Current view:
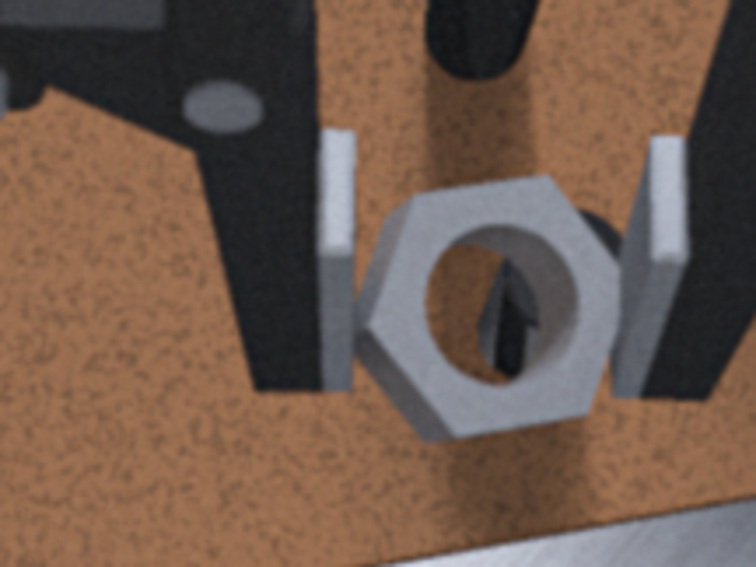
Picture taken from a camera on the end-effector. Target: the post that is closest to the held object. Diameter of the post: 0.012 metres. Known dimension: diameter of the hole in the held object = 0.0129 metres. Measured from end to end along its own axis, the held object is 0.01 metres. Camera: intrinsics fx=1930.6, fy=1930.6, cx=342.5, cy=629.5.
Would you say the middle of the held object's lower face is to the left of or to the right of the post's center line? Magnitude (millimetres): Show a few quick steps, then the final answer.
Bottom at [467, 321], post at [569, 271]
Gap along the axis ≈ 9.4 mm
Pushed straight on, it lands at [461, 335]
Its miss has a component of 107.7 px to the left
Scale that way ≈ 11.2 px/mm
Offset = 107.7 / 11.2 = 9.6 mm
=> 9.6 mm left
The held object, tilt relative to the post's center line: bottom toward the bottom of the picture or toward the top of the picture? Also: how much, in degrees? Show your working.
Bottom at [467, 321]
10 mm back along its center line: [501, 305]
If it were straight, that would be at [473, 304]
The difference has a component of 1.0 px toward the bottom of the picture
At about 12.64 px/mm, that's 1.0 / 12.64 = 0.1 mm
Its top leans asin(0.1 / 10) = 1° that way, so its bottom points toward the top of the picture
=> 1° up
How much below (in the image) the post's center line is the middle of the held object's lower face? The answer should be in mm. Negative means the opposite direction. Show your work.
Bottom at [467, 321], post at [569, 271]
Gap along the axis ≈ 9.4 mm
Pushed straight on, it lands at [461, 335]
Its miss has a component of 63.3 px toward the bottom of the picture
Scale that way ≈ 11.23 px/mm
Offset = 63.3 / 11.23 = 5.6 mm
=> 5.6
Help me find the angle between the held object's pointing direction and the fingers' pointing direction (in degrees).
23
